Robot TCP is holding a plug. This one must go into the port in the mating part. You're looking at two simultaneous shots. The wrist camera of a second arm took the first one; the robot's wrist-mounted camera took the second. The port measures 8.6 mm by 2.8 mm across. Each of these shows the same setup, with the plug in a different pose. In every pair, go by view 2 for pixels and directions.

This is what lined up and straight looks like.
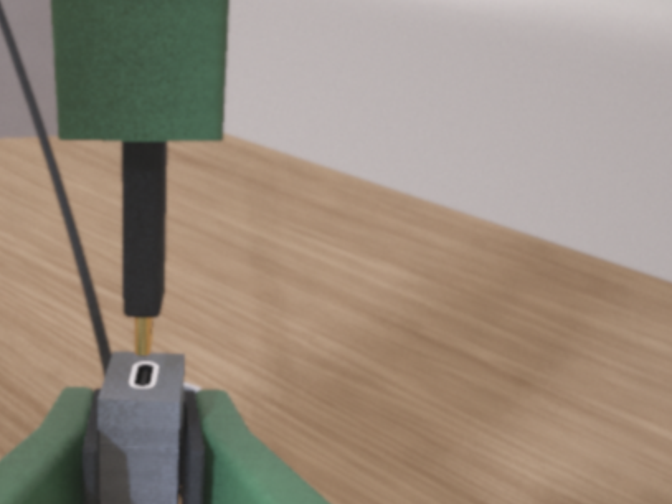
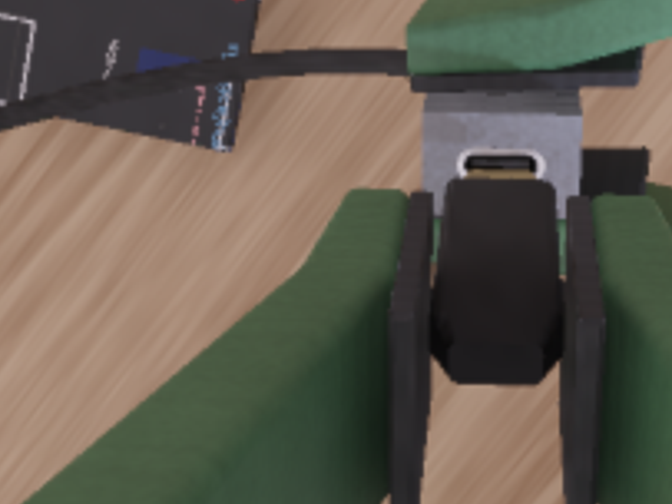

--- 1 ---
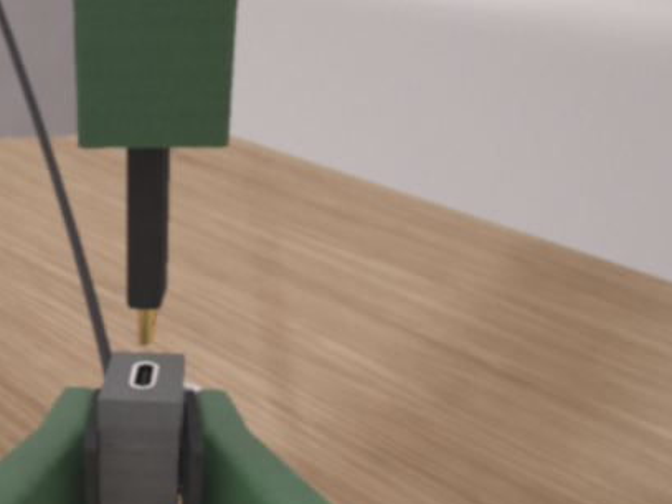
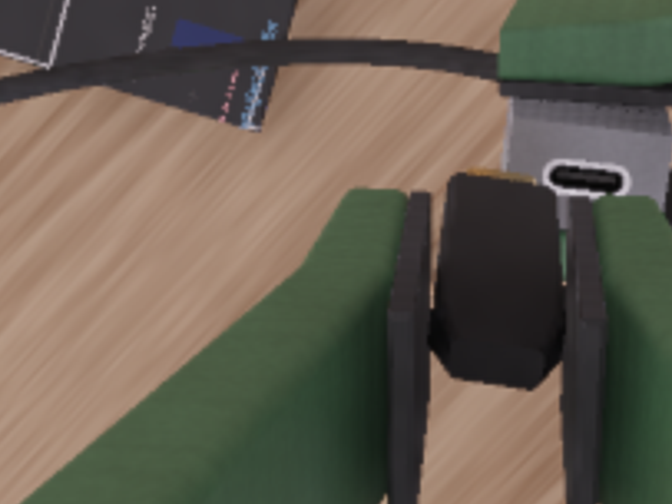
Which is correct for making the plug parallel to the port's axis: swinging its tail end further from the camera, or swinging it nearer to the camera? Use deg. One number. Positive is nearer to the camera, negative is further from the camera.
0
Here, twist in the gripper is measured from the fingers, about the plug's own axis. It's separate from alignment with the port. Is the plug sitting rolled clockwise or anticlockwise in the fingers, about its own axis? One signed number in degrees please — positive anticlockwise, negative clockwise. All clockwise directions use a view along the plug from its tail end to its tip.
-7
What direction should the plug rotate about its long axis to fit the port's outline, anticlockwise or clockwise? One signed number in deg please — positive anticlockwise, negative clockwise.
2
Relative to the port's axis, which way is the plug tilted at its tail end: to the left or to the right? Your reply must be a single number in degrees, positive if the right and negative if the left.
0
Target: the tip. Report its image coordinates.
[500, 180]
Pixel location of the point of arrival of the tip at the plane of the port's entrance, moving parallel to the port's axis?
[500, 172]

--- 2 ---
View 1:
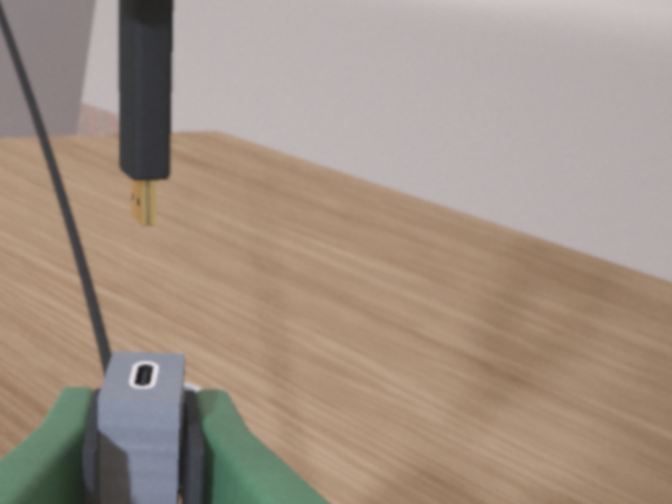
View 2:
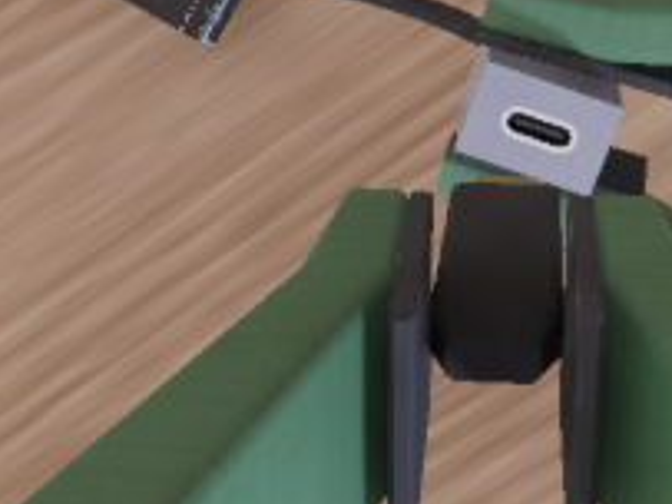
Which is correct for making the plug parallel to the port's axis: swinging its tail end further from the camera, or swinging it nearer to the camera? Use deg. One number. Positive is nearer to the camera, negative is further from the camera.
-1
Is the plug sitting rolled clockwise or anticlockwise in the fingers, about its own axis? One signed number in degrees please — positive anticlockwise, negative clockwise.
0
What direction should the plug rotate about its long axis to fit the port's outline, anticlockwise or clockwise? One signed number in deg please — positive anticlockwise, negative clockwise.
-19
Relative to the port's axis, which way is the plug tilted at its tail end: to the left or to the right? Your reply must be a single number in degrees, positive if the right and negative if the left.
-1
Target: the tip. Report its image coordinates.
[507, 186]
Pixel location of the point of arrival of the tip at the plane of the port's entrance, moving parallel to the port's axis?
[507, 123]

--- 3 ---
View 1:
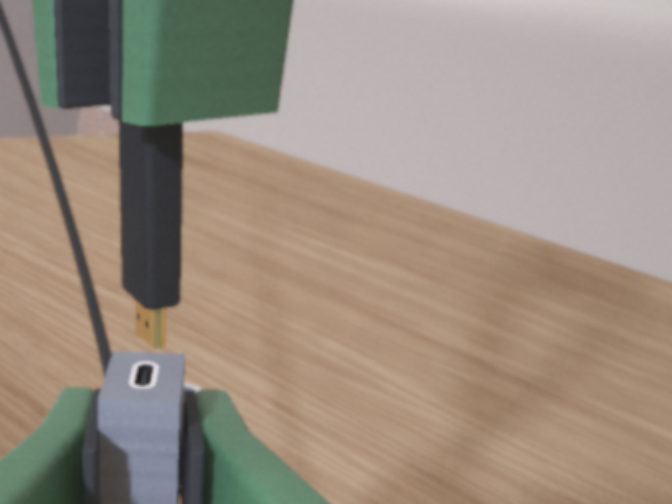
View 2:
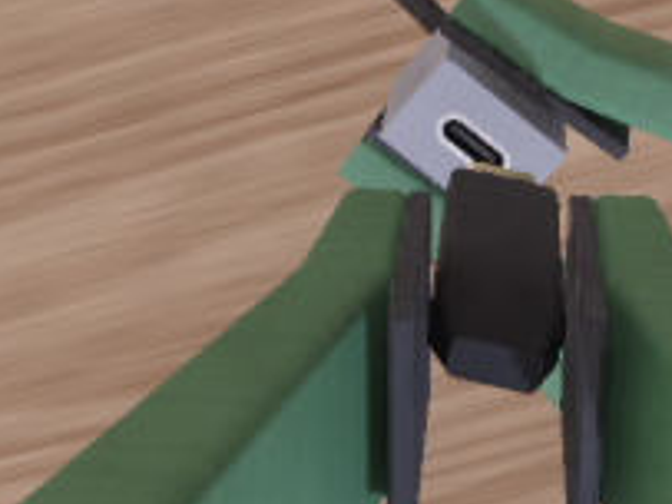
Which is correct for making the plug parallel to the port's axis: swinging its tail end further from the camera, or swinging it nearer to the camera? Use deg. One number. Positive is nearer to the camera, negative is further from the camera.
1
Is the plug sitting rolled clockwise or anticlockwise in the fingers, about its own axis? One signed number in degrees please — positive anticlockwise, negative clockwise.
-12
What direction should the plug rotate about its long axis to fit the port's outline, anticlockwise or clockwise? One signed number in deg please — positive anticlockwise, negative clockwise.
-27
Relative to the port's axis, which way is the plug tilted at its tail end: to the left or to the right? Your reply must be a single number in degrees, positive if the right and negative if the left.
0
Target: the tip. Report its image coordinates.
[501, 177]
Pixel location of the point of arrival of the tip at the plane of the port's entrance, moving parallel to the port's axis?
[501, 155]

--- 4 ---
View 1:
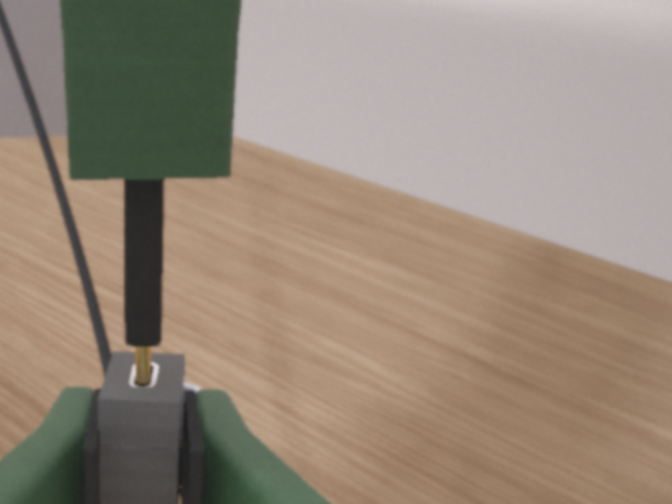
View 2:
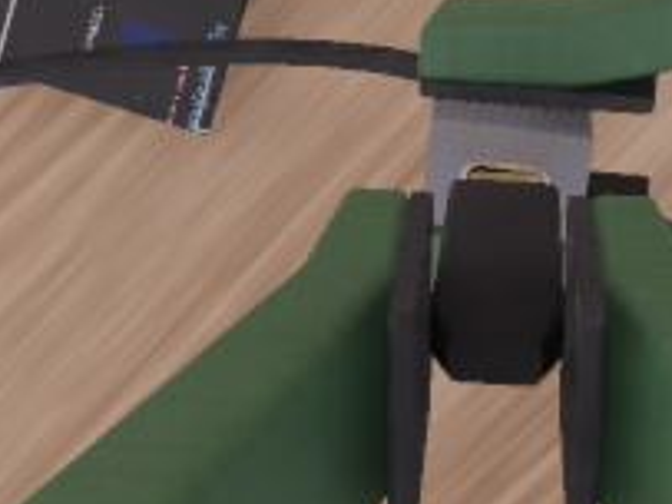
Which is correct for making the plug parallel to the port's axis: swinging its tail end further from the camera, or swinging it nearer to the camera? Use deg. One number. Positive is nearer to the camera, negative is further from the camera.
0
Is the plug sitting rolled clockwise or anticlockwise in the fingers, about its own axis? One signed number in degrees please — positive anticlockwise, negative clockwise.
-2
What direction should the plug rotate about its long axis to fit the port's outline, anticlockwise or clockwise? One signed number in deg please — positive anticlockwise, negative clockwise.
-5
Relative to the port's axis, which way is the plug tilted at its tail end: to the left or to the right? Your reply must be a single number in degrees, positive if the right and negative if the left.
-1
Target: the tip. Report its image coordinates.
[504, 182]
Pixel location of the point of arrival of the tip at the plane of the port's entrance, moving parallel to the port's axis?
[504, 182]
